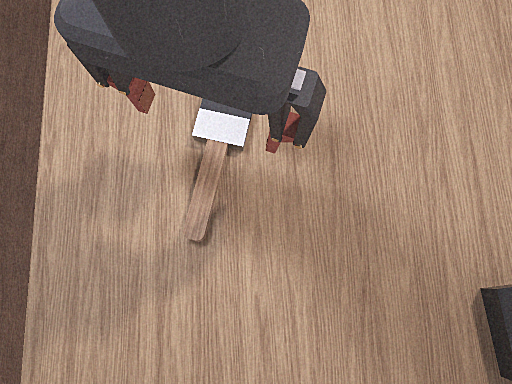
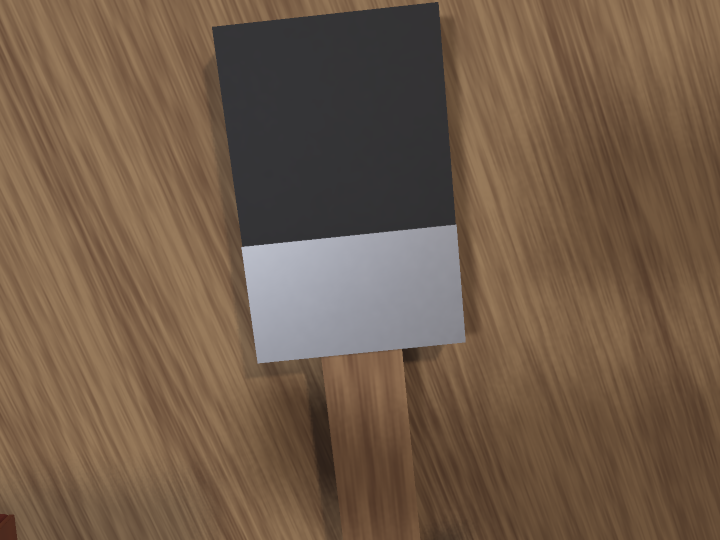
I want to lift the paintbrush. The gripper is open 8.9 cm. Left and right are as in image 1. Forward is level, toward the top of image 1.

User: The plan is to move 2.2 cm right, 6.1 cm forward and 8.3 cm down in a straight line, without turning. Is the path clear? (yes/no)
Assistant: no
